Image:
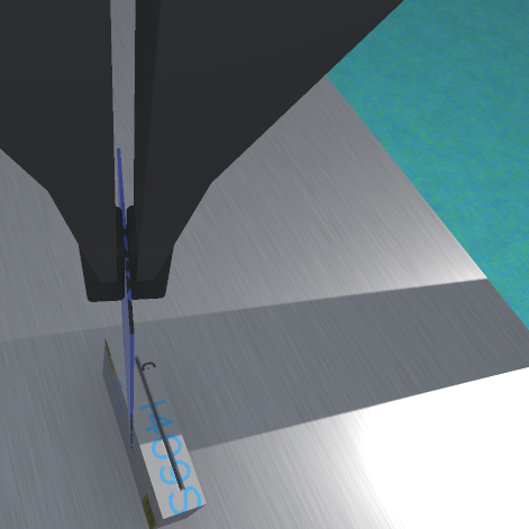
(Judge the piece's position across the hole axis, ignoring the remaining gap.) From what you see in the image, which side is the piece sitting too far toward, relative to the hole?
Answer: The left
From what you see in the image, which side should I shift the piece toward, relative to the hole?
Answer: The right
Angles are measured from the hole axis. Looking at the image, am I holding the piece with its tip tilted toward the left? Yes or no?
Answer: No
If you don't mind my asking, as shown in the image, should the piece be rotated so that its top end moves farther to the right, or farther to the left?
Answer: Its top end should move 5° farther to the right.
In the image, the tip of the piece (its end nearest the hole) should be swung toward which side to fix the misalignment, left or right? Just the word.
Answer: left
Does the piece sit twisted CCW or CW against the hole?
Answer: It sits twisted 14° CW.
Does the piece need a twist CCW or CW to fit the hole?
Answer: It needs a 14° twist CCW.
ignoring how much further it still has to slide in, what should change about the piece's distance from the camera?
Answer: make it closer
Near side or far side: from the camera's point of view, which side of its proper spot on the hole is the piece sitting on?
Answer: Far side
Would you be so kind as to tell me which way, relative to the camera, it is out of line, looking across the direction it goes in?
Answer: Away from the camera
